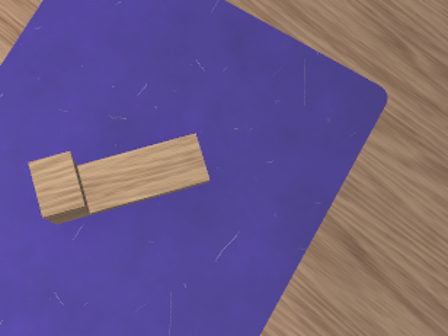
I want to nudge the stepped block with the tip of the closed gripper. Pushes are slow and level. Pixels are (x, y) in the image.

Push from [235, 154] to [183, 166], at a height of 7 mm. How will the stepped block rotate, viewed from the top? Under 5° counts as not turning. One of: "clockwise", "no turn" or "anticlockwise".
no turn
